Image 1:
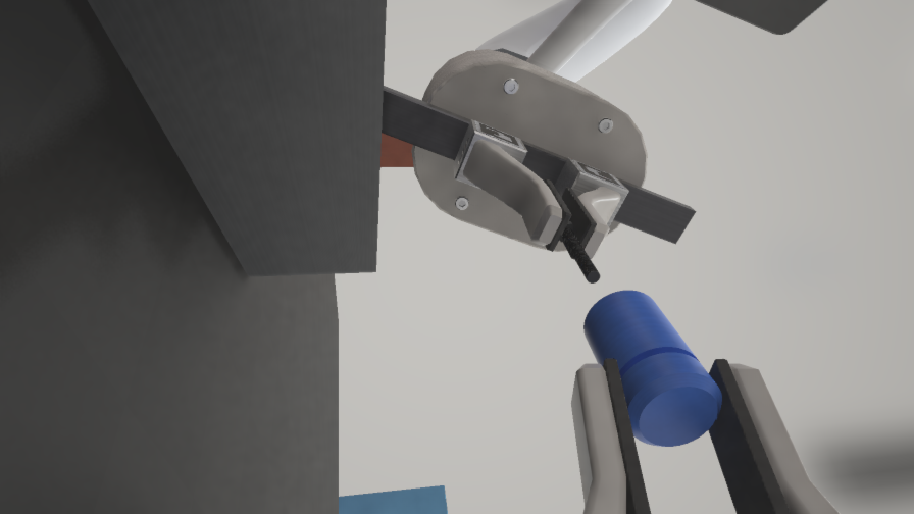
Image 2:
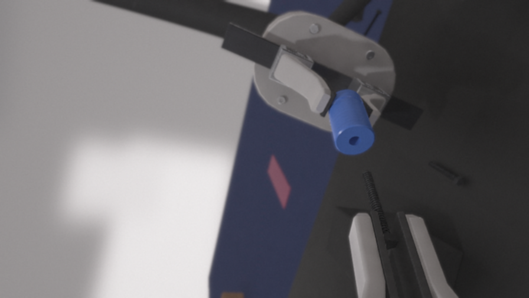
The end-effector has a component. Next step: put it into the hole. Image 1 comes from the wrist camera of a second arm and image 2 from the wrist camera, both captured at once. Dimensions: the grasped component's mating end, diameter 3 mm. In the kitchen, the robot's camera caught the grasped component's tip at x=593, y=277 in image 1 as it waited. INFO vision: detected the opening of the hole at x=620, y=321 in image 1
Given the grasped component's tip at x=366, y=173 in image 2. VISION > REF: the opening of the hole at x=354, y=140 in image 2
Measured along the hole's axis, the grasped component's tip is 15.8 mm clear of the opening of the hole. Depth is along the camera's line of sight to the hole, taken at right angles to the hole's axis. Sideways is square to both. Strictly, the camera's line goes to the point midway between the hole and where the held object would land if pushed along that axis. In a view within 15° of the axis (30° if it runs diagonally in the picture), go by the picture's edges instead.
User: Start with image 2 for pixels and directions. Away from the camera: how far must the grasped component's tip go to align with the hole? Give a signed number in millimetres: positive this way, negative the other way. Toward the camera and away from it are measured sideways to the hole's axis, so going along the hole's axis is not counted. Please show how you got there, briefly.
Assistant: Image 2: tip at x=366, y=173, hole at x=354, y=140
Image 1: tip at x=593, y=277, hole at x=620, y=321
Let g be the gap along the axis, d the offset away from image 2's camera, and s the offset to the right in image 2
s ≈ 0.6 mm
In image 2 it looks 10.6 mm out along the axis: 0.67 g + 0.74 d = 10.6
In image 1 it looks -0.1 mm across the axis (right is positive): -0.97 d - 0.26 s = -0.1
Solving: g = 15.9 mm, d = -0.1 mm
Answer: 0.1

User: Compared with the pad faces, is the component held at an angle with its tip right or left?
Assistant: Left
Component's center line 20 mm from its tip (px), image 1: x=569, y=237
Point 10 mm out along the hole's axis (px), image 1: x=603, y=293
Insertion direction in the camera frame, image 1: [0.05, 0.45, -0.89]
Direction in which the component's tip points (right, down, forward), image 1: [0.05, 0.45, -0.89]
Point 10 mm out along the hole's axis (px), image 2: x=360, y=160
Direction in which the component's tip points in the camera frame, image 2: [0.04, -0.67, 0.74]
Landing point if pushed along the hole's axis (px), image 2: x=356, y=140
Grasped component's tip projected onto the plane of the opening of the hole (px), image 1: x=618, y=320

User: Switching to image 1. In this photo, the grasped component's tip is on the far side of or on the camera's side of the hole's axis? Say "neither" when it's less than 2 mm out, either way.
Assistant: neither
